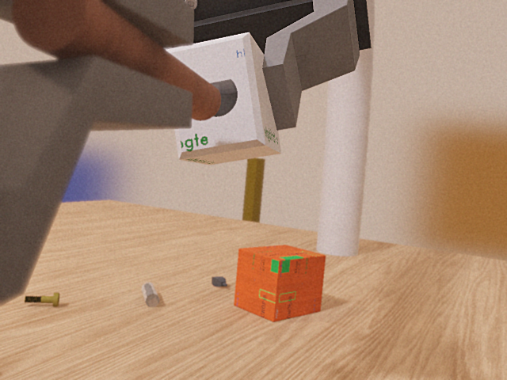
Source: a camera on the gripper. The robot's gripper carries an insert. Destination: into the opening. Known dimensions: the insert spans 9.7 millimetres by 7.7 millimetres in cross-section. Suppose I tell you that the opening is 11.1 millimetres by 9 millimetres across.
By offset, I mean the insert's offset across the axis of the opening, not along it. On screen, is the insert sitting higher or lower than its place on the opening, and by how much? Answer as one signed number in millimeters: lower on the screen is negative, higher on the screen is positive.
-3.0 mm
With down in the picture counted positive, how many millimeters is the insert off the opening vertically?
3.0 mm
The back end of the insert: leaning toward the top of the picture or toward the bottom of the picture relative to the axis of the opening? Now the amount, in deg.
0 degrees
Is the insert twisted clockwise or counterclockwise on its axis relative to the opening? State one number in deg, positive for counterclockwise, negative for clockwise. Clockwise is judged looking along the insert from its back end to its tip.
-12
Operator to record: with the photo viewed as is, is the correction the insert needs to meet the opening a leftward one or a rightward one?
Rightward
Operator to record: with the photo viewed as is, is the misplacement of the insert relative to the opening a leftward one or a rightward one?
Leftward
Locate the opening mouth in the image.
(216, 95)
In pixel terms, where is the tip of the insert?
(201, 100)
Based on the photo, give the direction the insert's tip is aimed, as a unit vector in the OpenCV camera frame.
[0.19, 0.00, 0.98]
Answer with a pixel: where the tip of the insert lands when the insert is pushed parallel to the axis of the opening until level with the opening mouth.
(212, 107)
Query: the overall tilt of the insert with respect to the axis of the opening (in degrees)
0
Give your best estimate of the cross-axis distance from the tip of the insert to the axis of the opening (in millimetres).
3.2
